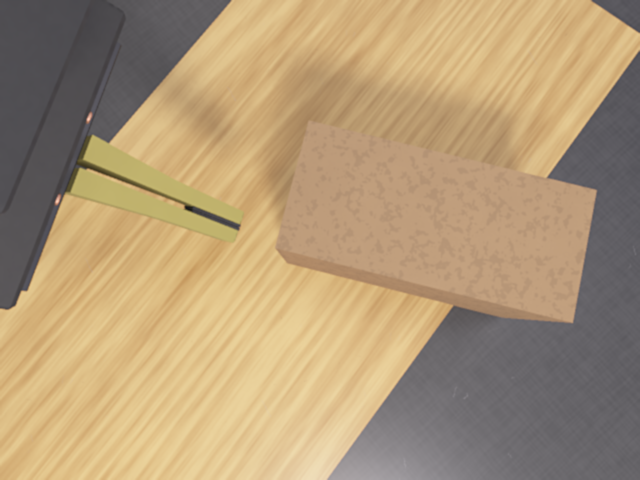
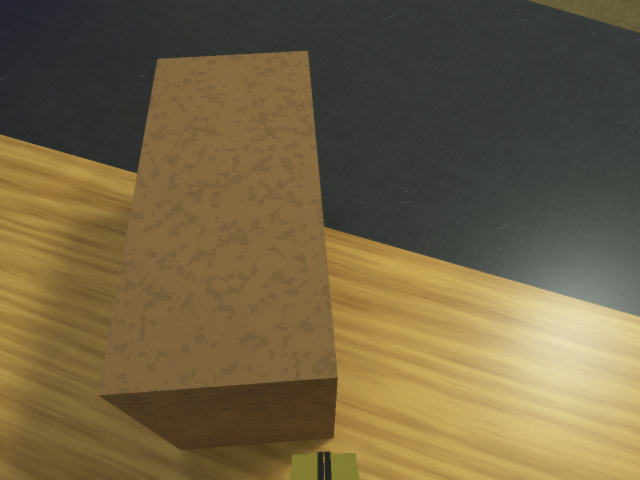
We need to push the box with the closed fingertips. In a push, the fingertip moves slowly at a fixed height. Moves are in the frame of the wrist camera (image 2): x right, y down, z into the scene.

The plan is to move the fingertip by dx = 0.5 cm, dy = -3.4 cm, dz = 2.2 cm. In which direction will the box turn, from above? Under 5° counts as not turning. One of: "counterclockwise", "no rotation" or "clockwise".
counterclockwise

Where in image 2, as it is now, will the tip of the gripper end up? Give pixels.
(339, 332)

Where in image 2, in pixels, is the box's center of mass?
(245, 247)

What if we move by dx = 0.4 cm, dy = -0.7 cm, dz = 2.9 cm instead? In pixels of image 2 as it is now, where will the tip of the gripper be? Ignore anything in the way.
(334, 406)

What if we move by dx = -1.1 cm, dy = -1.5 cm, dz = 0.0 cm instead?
(285, 412)
